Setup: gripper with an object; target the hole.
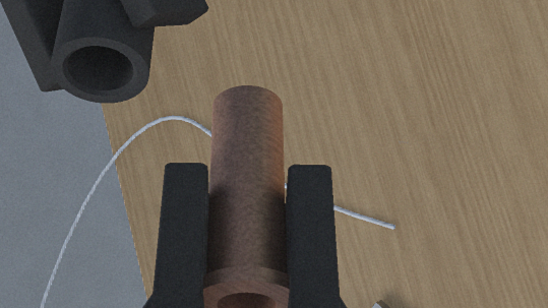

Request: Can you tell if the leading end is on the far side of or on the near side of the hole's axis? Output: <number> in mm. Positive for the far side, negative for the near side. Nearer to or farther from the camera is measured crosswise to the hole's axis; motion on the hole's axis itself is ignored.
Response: -7

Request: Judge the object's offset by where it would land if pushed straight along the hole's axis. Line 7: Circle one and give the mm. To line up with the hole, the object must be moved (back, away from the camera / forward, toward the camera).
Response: Back, away from the camera, 7 mm

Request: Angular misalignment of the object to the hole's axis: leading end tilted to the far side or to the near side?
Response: near side
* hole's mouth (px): (100, 71)
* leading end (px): (247, 107)
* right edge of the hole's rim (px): (133, 74)
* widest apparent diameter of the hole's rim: 67 px
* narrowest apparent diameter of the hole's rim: 44 px
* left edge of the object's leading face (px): (212, 104)
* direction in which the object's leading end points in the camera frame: [0.01, -0.80, 0.61]
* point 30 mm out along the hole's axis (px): (75, 222)
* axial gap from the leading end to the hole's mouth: 11 mm
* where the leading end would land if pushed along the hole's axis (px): (248, 57)
